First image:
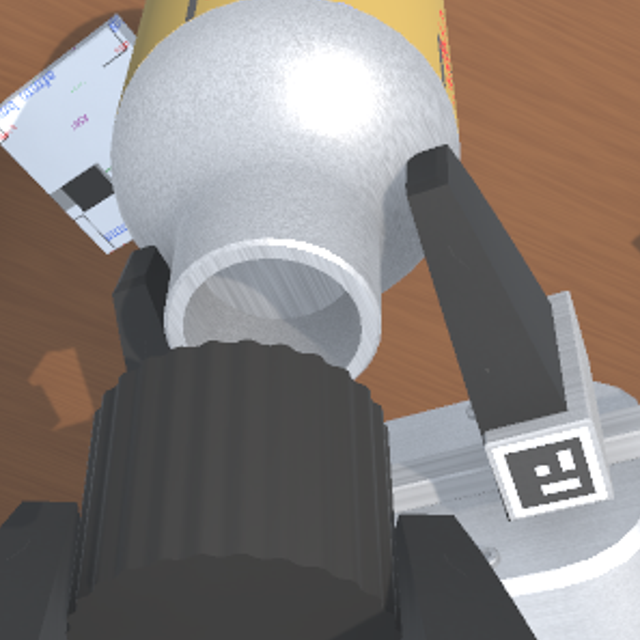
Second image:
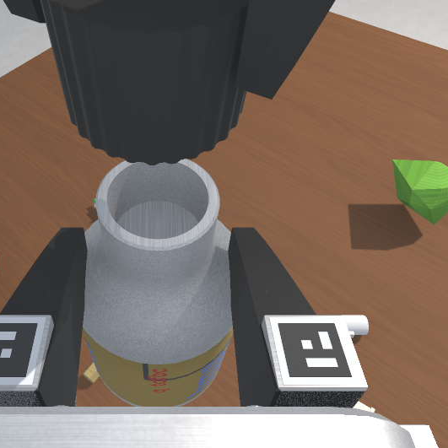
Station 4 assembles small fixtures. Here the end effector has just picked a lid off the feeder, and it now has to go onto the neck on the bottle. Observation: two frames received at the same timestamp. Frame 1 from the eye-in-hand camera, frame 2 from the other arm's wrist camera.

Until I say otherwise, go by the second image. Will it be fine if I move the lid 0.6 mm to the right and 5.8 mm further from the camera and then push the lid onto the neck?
No. That move goes the wrong way. Tilt the lid's back end 6° further from the camera, pivoting on its leading end. Shift the lid 0.6 mm to the right and 5.8 mm nearer to the camera. Then push it straight on.
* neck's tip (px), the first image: (271, 331)
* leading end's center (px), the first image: (239, 442)
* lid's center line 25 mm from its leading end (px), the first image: (234, 610)
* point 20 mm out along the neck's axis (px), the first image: (264, 426)
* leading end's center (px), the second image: (154, 94)
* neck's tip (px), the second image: (157, 196)
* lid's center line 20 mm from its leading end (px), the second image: (154, 9)
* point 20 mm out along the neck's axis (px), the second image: (157, 140)
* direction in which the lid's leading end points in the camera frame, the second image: [0.00, 0.49, 0.87]
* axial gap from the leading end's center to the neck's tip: 28.0 mm
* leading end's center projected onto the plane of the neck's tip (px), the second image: (155, 179)
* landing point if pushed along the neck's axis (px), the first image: (252, 304)
